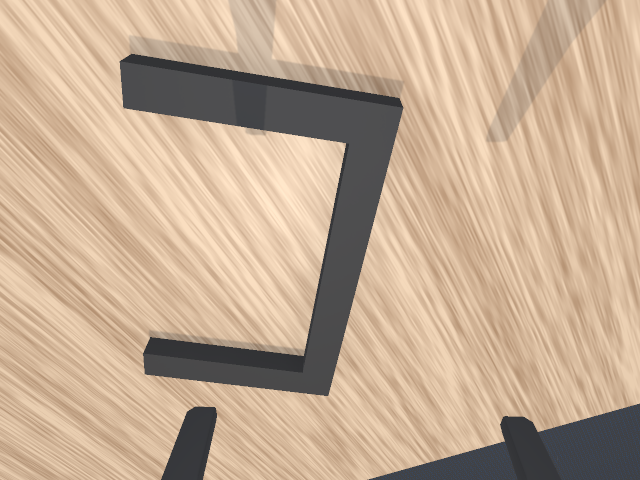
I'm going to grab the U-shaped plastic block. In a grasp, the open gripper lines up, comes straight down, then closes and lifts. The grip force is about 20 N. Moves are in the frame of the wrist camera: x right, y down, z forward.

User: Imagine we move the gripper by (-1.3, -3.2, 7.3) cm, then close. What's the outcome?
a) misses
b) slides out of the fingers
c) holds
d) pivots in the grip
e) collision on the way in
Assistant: c

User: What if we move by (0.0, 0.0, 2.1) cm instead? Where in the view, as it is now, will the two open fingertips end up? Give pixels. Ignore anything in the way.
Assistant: (232, 386) and (474, 393)

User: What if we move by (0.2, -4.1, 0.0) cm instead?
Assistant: (223, 253) and (508, 262)
